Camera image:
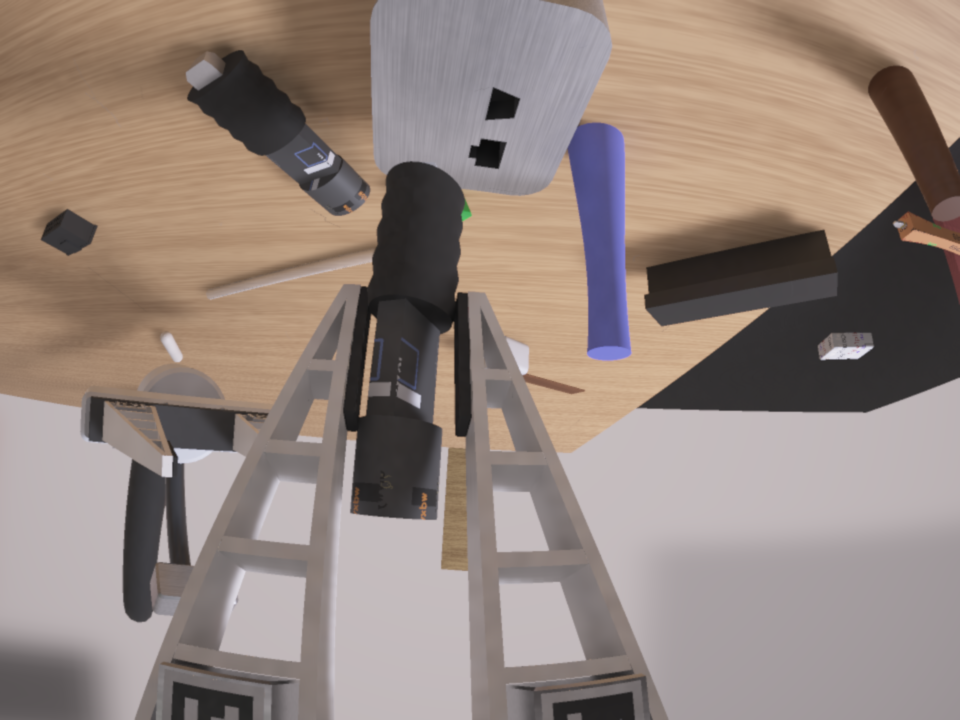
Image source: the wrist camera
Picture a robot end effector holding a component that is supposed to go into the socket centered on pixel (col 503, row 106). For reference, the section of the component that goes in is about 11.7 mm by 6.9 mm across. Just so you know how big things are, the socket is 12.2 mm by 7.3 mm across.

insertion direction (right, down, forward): [0.05, -0.95, 0.30]
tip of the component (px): (429, 170)
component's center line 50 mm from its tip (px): (406, 361)
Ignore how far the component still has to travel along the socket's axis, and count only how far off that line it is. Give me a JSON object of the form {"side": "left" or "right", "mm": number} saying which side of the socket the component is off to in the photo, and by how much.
{"side": "left", "mm": 16.8}
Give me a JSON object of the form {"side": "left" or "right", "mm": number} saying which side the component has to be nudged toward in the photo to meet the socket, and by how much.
{"side": "right", "mm": 16.8}
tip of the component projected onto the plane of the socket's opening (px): (435, 128)
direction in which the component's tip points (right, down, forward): [0.05, -0.95, 0.30]
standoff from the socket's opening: 14.8 mm
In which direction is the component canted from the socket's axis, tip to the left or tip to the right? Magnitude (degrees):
0°
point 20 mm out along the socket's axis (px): (500, 165)
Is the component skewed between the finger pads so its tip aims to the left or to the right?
right
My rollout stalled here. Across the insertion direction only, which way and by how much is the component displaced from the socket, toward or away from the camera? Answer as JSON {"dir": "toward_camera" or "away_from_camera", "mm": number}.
{"dir": "away_from_camera", "mm": 10.8}
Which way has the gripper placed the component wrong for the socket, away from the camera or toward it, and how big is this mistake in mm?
Away from the camera, 10.8 mm.
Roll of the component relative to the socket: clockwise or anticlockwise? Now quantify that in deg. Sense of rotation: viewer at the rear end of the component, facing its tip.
anticlockwise, 26°
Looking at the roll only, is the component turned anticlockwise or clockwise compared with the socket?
anticlockwise
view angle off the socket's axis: 43°
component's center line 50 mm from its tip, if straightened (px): (405, 361)
